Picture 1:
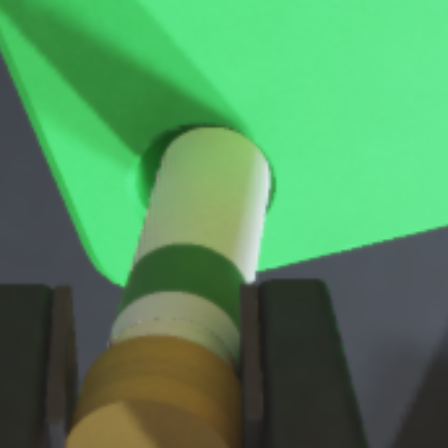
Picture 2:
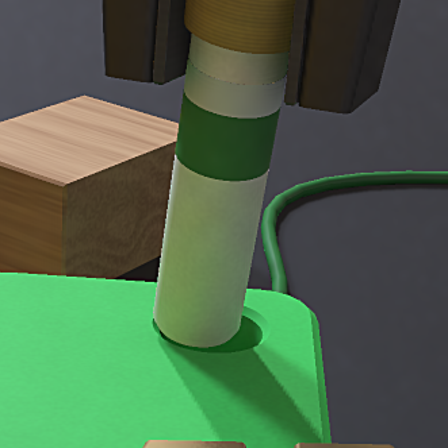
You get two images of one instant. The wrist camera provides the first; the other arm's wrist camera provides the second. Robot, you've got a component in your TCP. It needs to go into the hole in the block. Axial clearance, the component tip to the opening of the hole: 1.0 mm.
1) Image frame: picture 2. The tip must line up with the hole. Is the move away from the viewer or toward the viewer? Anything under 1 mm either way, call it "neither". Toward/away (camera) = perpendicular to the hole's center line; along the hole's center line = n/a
away
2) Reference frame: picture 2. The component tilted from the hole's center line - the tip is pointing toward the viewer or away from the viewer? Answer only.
away
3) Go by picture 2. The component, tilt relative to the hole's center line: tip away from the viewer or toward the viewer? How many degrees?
away, 8°
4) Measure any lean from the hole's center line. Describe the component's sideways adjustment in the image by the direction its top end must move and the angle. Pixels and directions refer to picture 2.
Left, 4°
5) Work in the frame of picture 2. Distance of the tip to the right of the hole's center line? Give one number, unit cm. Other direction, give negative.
-0.2
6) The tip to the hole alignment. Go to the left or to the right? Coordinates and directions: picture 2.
right
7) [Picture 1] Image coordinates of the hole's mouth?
(201, 186)
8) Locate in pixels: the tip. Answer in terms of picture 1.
(215, 172)
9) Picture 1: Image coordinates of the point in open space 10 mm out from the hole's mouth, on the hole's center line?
(201, 242)
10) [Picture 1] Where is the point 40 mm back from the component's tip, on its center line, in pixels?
(167, 389)
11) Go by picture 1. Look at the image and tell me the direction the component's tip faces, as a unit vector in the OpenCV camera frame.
[0.11, -0.43, 0.89]
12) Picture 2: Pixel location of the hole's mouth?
(211, 325)
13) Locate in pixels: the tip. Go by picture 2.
(195, 323)
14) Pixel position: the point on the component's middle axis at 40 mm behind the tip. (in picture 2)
(240, 47)
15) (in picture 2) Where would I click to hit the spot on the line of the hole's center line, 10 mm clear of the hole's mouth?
(216, 257)
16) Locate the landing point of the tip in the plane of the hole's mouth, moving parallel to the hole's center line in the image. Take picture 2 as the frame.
(195, 330)
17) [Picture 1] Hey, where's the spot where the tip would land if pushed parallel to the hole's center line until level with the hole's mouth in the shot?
(215, 167)
